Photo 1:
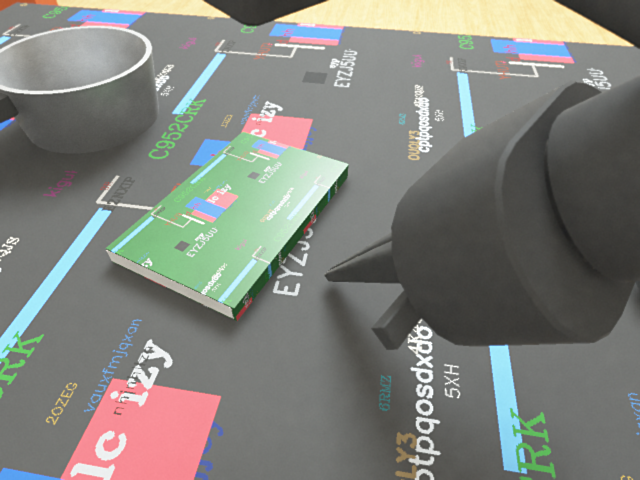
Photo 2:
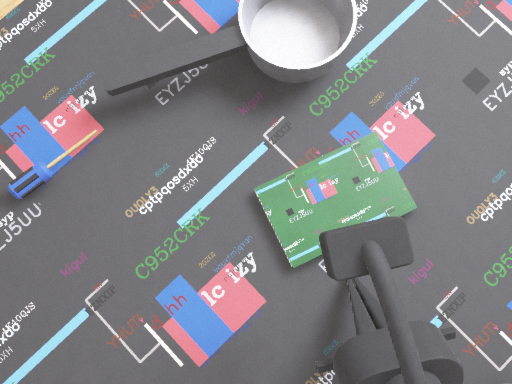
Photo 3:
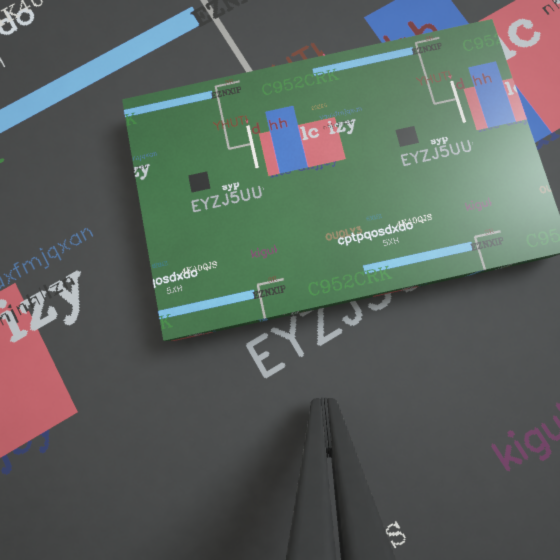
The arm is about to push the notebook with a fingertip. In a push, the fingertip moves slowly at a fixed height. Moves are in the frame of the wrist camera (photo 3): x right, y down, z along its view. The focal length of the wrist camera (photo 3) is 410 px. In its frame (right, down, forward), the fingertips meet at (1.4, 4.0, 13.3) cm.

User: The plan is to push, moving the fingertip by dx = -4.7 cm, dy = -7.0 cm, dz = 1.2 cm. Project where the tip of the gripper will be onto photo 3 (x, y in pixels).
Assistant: (187, 194)

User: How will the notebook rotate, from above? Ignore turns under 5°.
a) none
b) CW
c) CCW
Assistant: b
